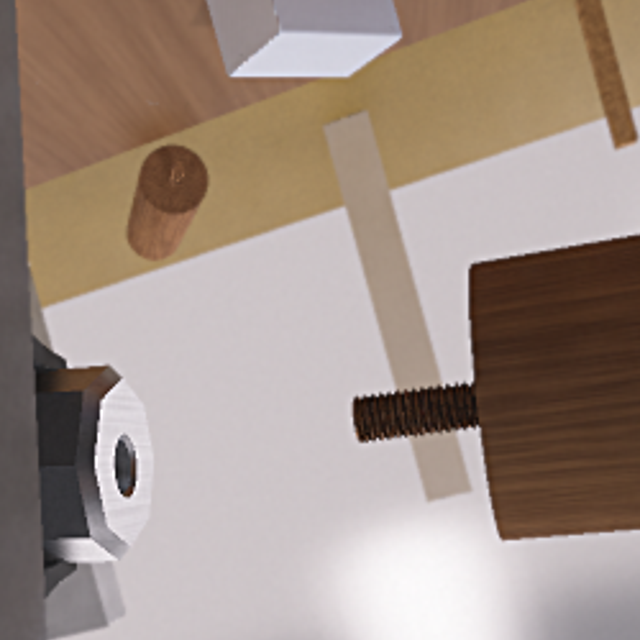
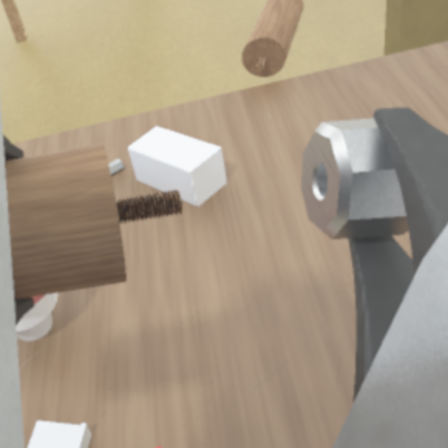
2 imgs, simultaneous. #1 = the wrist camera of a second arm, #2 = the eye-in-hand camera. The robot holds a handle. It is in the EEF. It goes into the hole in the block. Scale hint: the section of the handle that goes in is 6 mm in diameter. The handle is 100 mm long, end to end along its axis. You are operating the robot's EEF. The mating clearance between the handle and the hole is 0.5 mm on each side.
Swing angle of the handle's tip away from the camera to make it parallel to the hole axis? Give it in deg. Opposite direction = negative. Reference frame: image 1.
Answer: -4
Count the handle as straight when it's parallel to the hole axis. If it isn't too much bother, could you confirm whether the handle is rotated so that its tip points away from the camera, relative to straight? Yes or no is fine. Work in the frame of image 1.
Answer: Yes
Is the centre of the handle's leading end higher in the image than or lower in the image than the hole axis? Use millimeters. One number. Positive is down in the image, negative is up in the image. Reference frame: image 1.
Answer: -4.3
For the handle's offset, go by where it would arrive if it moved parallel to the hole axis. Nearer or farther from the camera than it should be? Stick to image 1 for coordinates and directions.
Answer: farther
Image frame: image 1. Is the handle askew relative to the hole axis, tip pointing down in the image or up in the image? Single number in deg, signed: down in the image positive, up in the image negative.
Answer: 4
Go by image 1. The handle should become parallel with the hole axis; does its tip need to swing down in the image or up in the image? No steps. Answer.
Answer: up
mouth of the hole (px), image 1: x=126, y=466
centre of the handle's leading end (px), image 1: x=357, y=419
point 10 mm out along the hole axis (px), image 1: x=200, y=462
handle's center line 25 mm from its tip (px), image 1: x=583, y=390
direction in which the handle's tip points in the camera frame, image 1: [-0.91, 0.10, 0.40]
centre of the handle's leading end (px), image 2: x=179, y=201
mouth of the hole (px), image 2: x=319, y=180
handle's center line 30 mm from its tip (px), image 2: x=48, y=224
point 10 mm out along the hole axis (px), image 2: x=272, y=183
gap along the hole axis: 29.5 mm
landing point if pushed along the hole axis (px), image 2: x=313, y=192
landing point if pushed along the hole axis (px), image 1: x=128, y=432
